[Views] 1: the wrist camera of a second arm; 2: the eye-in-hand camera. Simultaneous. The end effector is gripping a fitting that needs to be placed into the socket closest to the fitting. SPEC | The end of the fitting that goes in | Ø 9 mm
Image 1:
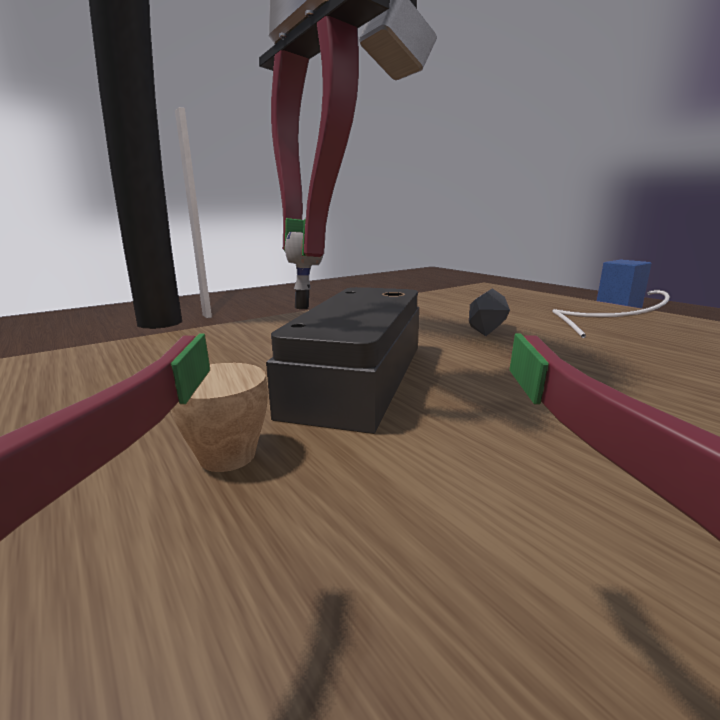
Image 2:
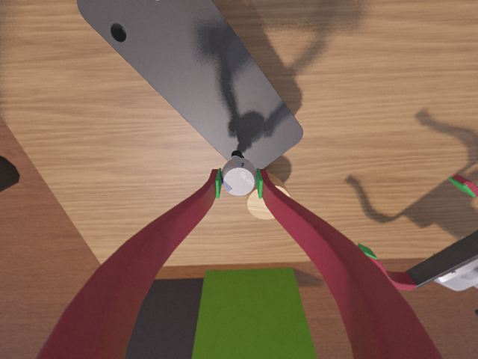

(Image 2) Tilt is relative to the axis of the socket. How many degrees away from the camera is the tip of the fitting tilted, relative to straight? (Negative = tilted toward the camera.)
7°
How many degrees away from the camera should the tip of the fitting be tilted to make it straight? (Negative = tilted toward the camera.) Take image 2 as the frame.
-7°
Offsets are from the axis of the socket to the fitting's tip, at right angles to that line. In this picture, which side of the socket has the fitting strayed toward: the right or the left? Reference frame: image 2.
It has strayed toward the right.
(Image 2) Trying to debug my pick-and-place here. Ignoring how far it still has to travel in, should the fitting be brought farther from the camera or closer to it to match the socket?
Farther
